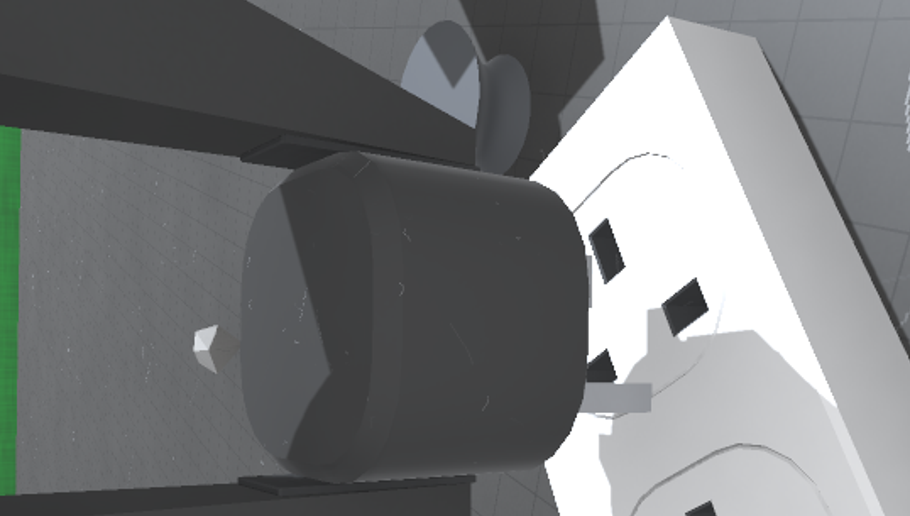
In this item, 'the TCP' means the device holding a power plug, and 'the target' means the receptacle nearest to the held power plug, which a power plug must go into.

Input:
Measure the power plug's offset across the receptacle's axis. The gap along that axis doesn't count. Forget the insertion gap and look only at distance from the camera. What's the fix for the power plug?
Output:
Move it away from the camera.

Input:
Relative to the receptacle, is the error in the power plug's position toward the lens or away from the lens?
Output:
Toward the lens

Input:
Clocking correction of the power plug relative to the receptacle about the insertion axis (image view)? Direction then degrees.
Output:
CCW 27 deg

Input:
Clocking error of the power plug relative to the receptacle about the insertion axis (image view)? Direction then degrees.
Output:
CW 27 deg

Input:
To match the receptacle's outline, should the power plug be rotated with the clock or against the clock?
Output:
against

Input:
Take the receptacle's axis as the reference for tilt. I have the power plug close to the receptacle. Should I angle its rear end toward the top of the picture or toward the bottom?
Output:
Bottom

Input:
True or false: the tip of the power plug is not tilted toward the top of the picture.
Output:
True

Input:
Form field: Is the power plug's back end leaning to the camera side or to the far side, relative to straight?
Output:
The back end leans 4° to the camera side.

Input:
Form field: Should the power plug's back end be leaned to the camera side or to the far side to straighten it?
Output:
The back end should be leaned 4° to the far side.

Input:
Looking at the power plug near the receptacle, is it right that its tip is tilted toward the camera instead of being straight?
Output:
No

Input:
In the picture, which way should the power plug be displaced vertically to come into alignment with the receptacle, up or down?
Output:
Up
